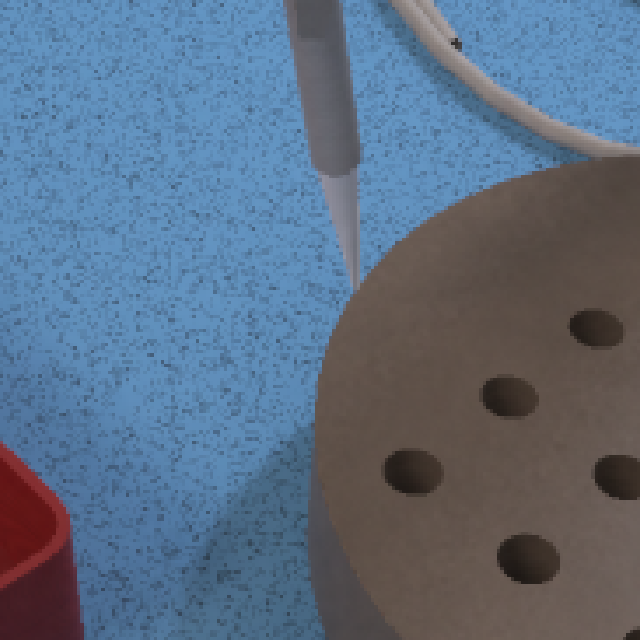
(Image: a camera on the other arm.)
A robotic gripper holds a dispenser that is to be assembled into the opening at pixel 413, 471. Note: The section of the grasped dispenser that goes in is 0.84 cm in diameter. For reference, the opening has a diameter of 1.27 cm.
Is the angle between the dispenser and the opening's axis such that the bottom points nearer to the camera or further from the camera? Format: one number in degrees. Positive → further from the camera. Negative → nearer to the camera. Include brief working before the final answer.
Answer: Bottom at (356, 287)
50 mm back along its center line: (328, 103)
If it were straight, that would be at (374, 88)
The difference has a component of 16.1 px nearer to the camera
At about 3.27 px/mm, that's 16.1 / 3.27 = 4.9 mm
Its top leans asin(4.9 / 50) = 6° that way, so its bottom points further from the camera
So: 6
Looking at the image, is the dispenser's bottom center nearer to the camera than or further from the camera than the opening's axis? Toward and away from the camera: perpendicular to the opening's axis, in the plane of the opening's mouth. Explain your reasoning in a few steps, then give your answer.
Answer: Bottom at (356, 287), opening at (413, 471)
Gap along the axis ≈ 19.7 mm
Pushed straight in, it lands at (350, 352)
Its miss has a component of 110.7 px further from the camera
Scale that way ≈ 3.44 px/mm
Offset = 110.7 / 3.44 = 32.2 mm
So: Further
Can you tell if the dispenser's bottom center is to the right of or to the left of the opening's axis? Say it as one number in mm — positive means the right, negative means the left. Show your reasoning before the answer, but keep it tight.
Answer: Bottom at (356, 287), opening at (413, 471)
Gap along the axis ≈ 19.7 mm
Pushed straight in, it lands at (350, 352)
Its miss has a component of 75.8 px to the left
Scale that way ≈ 4.68 px/mm
Offset = 75.8 / 4.68 = 16.2 mm
So: -16.2
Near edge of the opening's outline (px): (410, 495)
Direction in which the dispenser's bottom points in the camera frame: [0.09, 0.57, 0.82]
